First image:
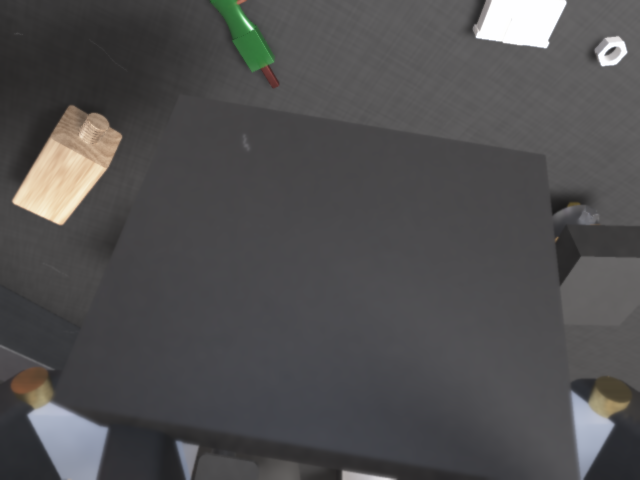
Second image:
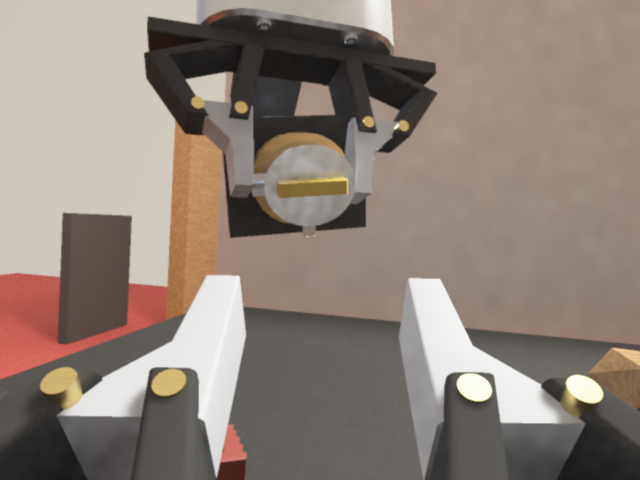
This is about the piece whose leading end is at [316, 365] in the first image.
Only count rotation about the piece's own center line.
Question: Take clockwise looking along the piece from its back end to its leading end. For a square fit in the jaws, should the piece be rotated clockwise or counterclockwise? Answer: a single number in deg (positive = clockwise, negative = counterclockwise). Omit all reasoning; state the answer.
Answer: -7.7

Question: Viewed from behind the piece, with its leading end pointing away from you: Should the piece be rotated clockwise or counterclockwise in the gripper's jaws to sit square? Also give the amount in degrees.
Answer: 7.7 degrees counterclockwise
